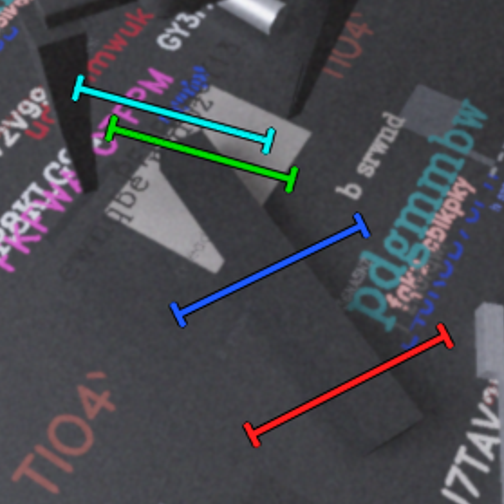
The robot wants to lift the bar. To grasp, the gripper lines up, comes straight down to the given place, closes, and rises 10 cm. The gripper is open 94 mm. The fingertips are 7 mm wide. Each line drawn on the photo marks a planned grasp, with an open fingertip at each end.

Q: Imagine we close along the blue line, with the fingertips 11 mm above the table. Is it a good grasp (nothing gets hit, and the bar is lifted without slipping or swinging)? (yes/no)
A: yes
